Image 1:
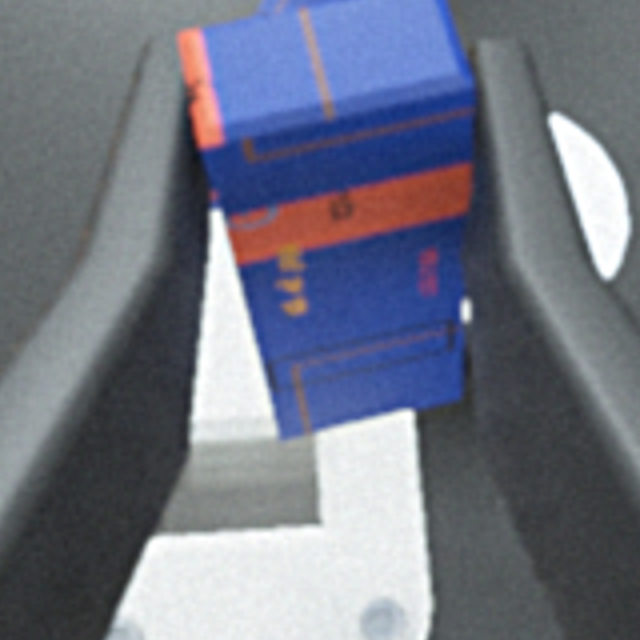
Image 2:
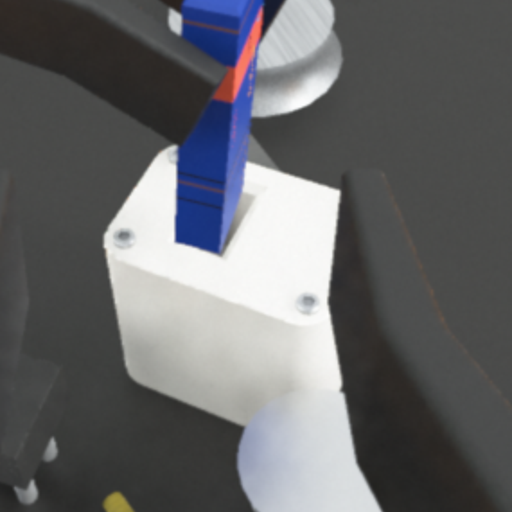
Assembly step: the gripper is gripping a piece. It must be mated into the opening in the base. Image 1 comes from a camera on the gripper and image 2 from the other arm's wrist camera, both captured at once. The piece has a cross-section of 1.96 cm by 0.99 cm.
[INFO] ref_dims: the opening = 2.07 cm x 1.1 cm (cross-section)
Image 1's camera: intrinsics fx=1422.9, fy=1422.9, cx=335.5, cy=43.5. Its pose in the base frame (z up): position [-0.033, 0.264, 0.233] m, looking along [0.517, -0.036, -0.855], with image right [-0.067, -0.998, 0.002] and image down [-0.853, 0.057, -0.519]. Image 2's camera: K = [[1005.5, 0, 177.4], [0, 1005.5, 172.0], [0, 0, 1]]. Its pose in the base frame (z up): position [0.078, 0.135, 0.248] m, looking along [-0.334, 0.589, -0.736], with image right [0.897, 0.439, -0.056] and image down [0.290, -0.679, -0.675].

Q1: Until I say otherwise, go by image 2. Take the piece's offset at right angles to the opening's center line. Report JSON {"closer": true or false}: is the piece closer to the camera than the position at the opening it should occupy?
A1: {"closer": true}

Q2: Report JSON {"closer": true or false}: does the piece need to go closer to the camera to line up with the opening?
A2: {"closer": false}

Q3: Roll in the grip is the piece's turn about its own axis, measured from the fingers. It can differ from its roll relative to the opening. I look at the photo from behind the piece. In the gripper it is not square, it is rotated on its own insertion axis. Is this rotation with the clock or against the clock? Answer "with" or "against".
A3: against

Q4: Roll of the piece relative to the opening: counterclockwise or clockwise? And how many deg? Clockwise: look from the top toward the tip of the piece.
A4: counterclockwise, 9 degrees

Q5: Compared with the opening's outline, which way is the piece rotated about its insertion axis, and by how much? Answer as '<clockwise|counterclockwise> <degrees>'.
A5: counterclockwise 9

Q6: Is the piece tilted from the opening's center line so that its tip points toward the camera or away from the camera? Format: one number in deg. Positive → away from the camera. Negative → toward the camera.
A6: -1
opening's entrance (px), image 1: [231, 481]
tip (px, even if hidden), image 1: [360, 380]
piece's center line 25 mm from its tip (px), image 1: [348, 279]
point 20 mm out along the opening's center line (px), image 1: [219, 431]
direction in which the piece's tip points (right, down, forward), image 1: [0.06, 0.57, 0.82]
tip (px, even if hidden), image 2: [209, 217]
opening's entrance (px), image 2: [218, 213]
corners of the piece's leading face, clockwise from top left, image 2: [202, 183], [238, 192], [216, 252], [178, 243]
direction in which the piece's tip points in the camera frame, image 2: [-0.02, 0.69, 0.72]
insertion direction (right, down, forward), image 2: [0.06, 0.67, 0.74]
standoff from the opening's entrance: 17.6 mm
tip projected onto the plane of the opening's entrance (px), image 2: [211, 267]
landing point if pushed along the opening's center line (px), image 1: [357, 427]

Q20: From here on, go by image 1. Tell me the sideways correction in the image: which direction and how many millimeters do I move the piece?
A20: Left, 15.3 mm

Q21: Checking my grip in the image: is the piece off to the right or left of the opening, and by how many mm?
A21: Right, 15.3 mm

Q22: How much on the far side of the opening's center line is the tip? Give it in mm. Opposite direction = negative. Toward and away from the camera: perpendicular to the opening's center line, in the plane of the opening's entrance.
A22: +4.8

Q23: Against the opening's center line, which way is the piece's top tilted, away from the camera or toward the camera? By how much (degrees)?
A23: away, 4 degrees

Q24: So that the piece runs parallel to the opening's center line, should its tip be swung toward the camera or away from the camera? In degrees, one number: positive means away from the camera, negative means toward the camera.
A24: +4
